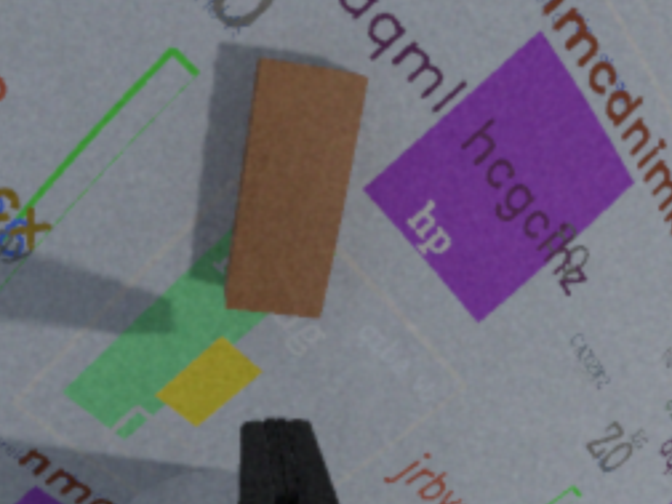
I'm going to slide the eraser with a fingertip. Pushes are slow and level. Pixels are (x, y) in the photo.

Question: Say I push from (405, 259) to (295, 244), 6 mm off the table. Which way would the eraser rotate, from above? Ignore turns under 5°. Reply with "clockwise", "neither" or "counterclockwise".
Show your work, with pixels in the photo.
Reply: In the photo, it goes mostly left.
The center of mass is at (290, 189).
The push's line passes below the center of mass.
Pushing left, below the center of mass, turns it clockwise.
Answer: clockwise
